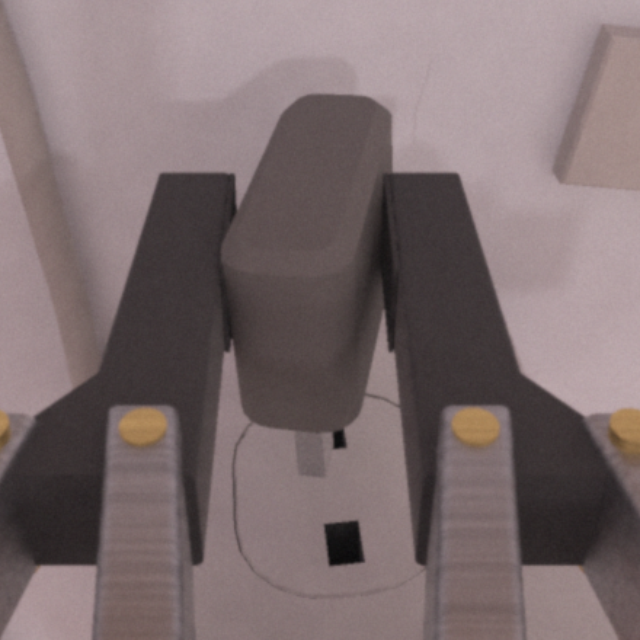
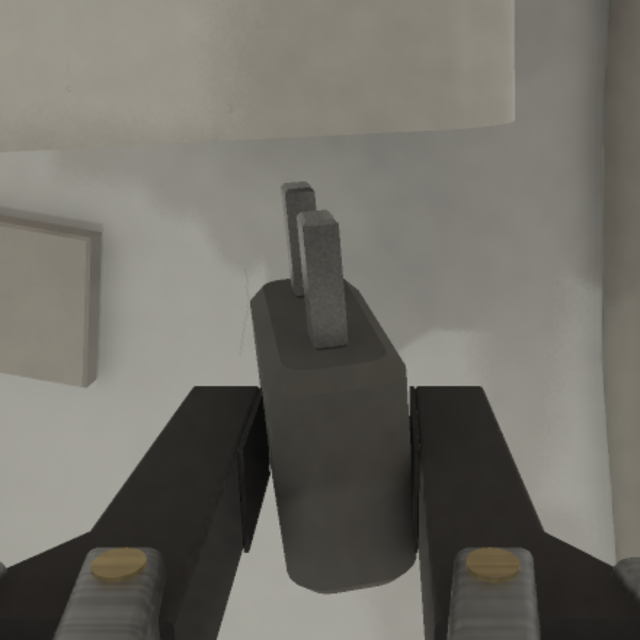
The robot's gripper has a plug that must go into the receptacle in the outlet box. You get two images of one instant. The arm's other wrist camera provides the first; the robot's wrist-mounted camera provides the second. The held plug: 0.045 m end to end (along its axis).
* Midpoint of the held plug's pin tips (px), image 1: (329,409)
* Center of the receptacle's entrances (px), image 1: (335,484)
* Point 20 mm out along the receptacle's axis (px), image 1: (330,394)
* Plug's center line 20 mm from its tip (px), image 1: (323,309)
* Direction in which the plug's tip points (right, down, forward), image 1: [0.06, 0.82, 0.57]
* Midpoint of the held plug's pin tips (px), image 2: (305,198)
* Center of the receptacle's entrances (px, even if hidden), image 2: (289,111)
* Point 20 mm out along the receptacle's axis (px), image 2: (305,282)
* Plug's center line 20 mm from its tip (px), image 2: (320,349)
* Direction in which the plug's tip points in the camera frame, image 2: [-0.06, -0.93, -0.37]
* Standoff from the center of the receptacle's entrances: 10.8 mm
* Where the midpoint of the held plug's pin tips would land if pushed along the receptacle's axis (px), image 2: (297,108)
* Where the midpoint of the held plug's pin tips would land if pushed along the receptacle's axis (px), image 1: (332,456)
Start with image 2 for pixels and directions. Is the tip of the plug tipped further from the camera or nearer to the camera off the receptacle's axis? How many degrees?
1° nearer
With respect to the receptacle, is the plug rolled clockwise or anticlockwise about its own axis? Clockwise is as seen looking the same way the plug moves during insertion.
Clockwise
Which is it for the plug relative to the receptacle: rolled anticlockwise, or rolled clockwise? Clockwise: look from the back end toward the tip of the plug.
Clockwise
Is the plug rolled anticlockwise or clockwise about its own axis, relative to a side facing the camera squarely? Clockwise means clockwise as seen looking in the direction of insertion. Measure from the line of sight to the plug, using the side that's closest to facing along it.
Clockwise
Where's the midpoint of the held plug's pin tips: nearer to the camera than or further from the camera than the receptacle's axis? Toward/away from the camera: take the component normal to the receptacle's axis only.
Further
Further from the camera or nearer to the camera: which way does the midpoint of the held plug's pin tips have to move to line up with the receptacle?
Nearer
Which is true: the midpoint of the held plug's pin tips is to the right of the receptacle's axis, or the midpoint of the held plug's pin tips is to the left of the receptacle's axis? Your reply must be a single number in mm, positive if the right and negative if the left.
1.0
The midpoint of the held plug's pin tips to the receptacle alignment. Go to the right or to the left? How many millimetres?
1.0 mm left
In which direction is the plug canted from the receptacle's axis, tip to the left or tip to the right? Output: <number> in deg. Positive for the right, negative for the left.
0
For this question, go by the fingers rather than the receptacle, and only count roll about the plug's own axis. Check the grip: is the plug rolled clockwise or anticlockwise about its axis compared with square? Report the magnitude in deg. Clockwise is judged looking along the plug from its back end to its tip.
11° clockwise
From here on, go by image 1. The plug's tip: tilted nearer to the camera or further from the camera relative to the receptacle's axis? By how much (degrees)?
1° nearer
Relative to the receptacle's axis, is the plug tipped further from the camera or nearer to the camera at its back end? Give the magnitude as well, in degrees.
1° further
